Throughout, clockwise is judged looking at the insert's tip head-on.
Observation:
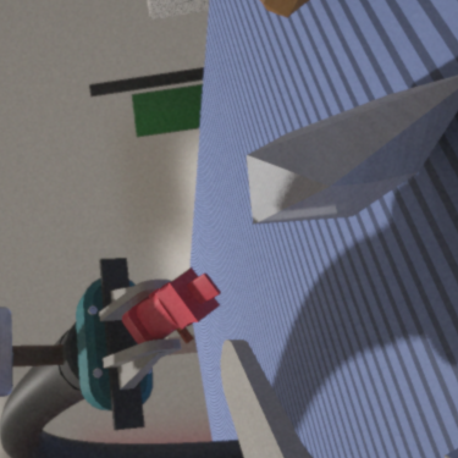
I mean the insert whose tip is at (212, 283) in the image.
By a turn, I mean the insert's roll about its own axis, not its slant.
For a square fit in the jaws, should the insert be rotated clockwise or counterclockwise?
clockwise
